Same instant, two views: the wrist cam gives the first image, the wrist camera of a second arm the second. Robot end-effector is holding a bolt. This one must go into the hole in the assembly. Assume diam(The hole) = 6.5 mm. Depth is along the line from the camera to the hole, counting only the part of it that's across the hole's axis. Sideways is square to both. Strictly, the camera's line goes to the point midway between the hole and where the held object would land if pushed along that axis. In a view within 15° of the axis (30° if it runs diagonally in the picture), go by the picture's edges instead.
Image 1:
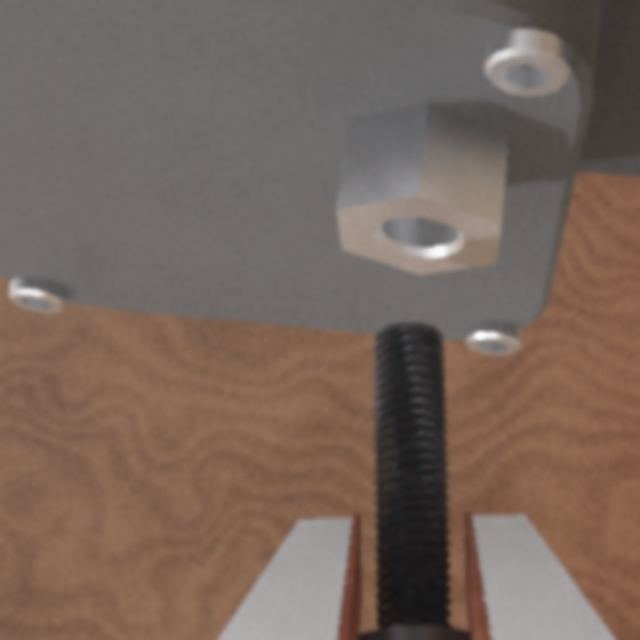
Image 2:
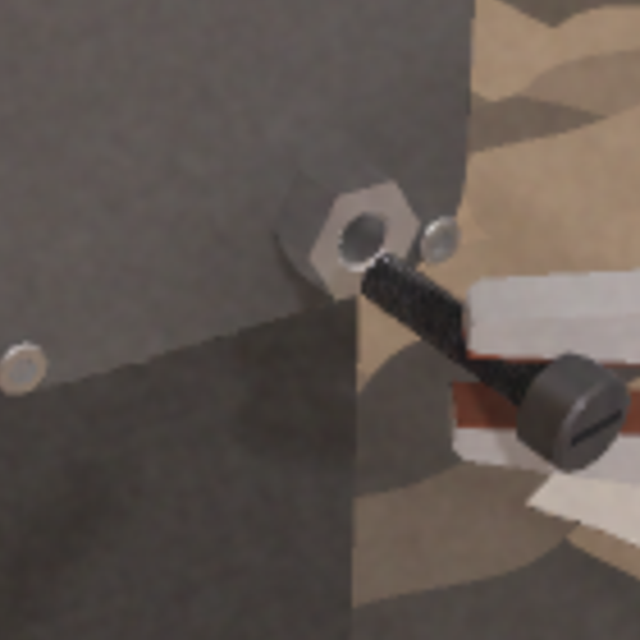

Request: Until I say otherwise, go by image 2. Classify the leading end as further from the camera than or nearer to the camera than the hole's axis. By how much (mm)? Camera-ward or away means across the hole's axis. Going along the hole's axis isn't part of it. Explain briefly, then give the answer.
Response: Image 2: leading end at (378, 275), hole at (365, 241)
Image 1: leading end at (409, 337), hole at (419, 237)
Let g be the gap along the axis, d the offset away from image 2's camera, and s the offset downward in image 2
s ≈ 2.3 mm
In image 2 it looks 3.4 mm out along the axis: 0.68 g + 0.73 d - 0.01 s = 3.4
In image 1 it looks 8.4 mm out along the axis: 0.91 g - 0.32 d + 0.27 s = 8.4
Solving: g = 7.7 mm, d = -2.5 mm
Final answer: Nearer, 2.5 mm
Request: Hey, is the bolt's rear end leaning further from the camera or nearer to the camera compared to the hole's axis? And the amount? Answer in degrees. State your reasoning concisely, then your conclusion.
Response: Leading end at (378, 275)
30 mm back along its center line: (576, 414)
If it were straight, that would be at (548, 399)
The difference has a component of 35.6 px further from the camera
At about 6.23 px/mm, that's 35.6 / 6.23 = 5.7 mm
Its rear end leans asin(5.7 / 30) = 11° that way, so its leading end points nearer to the camera
Final answer: Further, 11°
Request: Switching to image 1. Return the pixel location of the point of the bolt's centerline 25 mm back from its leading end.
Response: (414, 624)
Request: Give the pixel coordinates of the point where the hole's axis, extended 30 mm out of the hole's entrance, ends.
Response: (379, 593)
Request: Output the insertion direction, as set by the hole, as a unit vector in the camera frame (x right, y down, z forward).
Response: [0.10, -0.95, 0.30]
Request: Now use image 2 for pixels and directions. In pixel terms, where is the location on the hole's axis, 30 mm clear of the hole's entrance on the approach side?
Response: (527, 356)
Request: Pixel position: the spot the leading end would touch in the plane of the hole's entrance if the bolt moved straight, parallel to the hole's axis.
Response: (340, 247)
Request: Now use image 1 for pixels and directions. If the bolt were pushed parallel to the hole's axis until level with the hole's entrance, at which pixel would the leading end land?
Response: (418, 254)
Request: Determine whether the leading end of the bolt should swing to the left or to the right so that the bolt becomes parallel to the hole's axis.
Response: Right
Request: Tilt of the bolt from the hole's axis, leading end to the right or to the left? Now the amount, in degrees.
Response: Left, 6°
